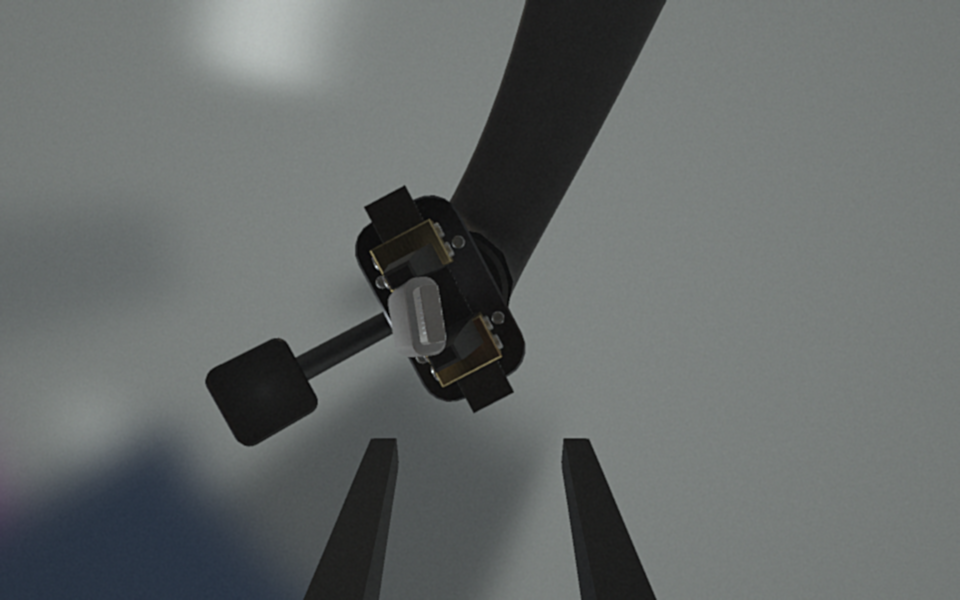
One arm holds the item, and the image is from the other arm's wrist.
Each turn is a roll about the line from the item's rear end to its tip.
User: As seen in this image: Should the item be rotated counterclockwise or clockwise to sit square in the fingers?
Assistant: counterclockwise
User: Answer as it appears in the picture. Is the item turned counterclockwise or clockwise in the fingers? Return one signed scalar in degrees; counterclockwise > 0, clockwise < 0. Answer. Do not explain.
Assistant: -20
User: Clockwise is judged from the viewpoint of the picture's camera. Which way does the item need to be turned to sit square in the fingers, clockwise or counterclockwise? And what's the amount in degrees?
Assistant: counterclockwise, 20°
